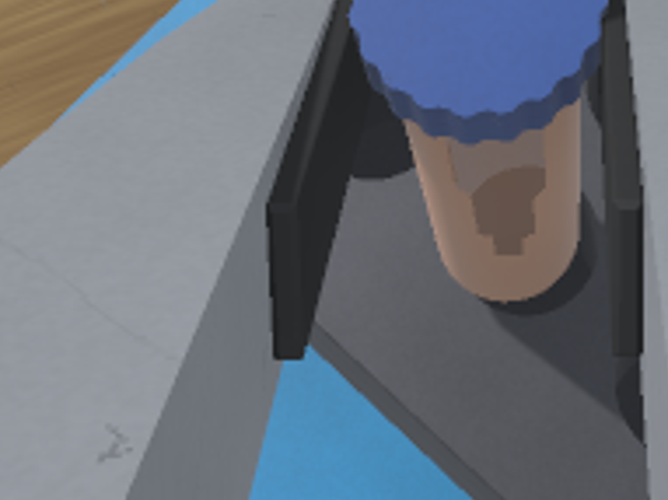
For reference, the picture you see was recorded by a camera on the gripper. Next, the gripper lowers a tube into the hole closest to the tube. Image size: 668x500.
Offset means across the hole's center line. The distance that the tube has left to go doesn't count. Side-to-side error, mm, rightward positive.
-2.2 mm

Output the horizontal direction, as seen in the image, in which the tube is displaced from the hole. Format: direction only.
left
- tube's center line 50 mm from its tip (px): [490, 87]
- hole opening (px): [527, 239]
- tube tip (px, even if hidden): [508, 229]
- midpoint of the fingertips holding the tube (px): [486, 17]

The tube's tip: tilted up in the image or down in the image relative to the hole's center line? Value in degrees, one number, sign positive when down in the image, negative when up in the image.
1.2
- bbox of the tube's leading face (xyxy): [444, 166, 571, 295]
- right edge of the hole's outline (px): [600, 239]
